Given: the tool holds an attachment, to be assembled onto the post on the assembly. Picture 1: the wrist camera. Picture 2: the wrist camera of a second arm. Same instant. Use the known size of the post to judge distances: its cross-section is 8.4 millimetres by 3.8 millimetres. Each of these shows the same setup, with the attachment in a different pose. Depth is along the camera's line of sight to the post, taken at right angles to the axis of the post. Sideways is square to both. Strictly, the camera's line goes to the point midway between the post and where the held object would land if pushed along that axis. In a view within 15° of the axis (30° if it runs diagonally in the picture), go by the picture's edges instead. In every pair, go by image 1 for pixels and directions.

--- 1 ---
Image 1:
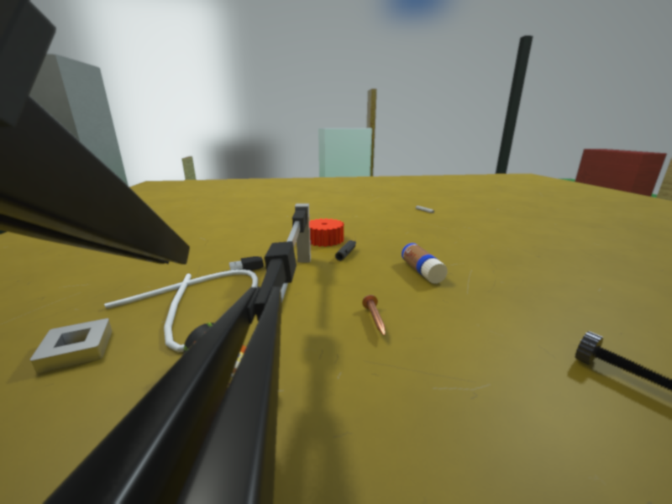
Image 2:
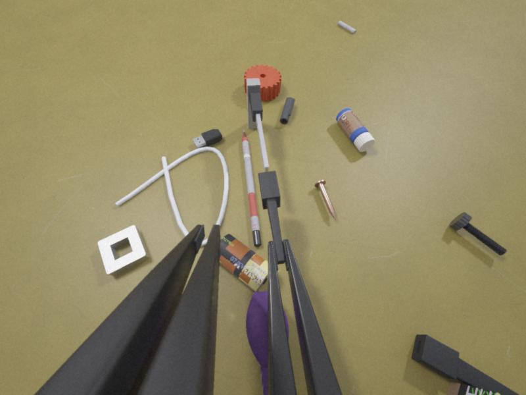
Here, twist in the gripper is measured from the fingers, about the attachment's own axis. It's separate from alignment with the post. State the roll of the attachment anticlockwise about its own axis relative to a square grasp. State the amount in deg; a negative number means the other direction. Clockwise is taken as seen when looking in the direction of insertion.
5
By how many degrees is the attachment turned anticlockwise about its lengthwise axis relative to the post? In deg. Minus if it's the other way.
5
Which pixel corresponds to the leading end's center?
(284, 254)
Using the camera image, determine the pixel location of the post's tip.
(287, 252)
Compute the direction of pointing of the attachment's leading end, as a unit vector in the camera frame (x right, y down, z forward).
[0.00, -0.37, 0.93]
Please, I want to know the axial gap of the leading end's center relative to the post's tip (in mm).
9

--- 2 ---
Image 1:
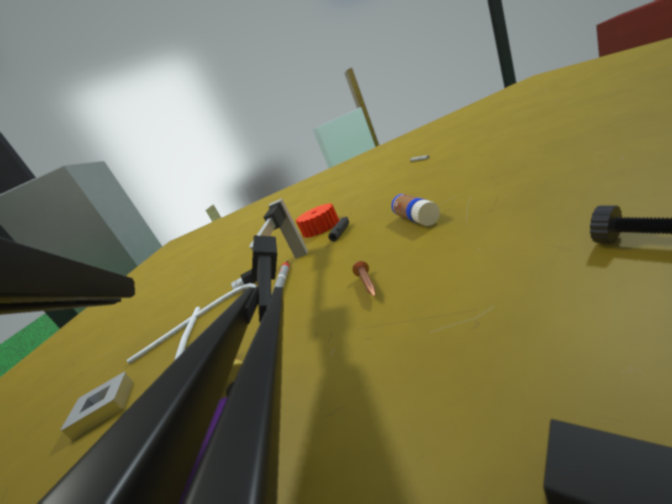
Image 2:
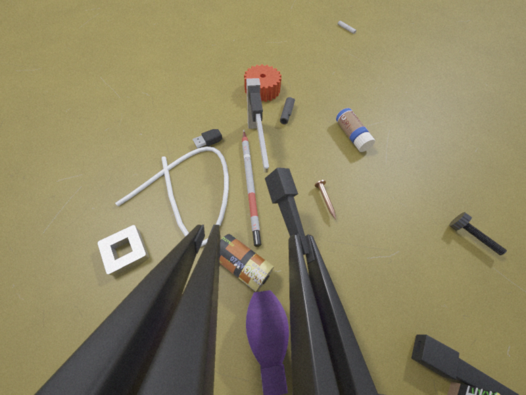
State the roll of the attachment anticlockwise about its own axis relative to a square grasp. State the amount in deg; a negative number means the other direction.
-9
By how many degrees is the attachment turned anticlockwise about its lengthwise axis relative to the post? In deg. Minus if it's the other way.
-31
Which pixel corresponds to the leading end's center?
(264, 248)
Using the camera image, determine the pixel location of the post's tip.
(254, 250)
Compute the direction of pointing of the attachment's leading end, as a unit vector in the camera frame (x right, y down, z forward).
[-0.20, -0.44, 0.87]
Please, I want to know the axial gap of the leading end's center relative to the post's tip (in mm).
4

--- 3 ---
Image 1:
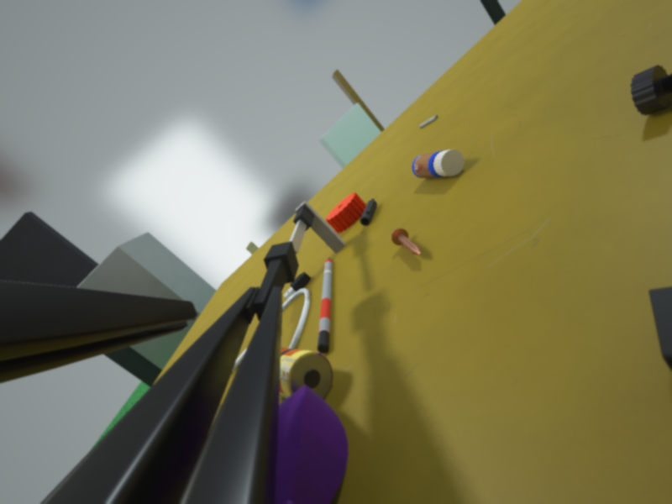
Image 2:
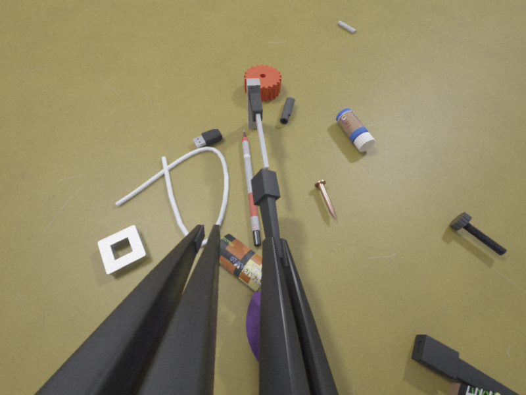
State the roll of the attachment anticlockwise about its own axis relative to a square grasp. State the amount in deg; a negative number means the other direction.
13
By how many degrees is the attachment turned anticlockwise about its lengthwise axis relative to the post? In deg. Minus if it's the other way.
-29
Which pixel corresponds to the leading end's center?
(285, 255)
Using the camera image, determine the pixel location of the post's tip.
(292, 250)
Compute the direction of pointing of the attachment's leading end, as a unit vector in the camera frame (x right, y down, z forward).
[0.01, -0.36, 0.93]
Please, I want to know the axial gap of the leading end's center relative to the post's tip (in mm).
7

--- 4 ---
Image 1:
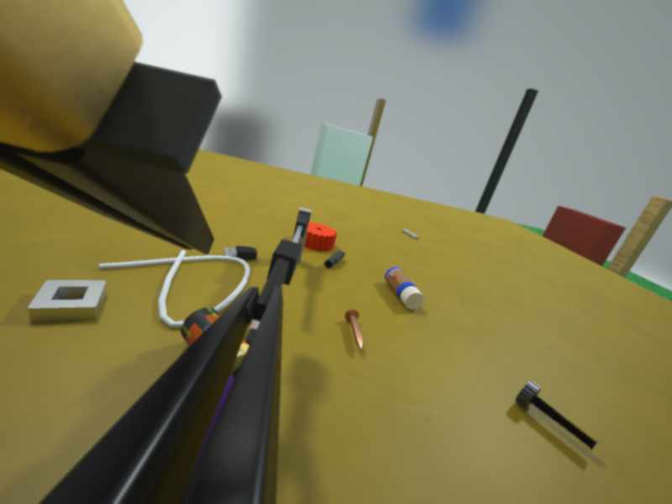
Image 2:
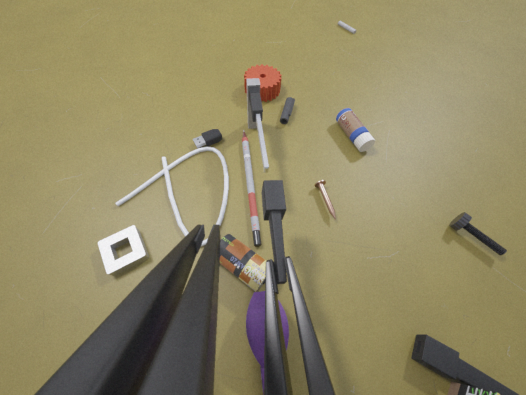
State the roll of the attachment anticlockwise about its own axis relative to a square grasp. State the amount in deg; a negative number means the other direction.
-17
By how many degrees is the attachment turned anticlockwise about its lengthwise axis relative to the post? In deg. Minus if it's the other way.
-3
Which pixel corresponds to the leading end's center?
(289, 254)
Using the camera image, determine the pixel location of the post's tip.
(290, 256)
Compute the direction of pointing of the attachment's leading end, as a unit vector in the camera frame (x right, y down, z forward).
[0.06, -0.38, 0.92]
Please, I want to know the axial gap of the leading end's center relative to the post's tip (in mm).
25
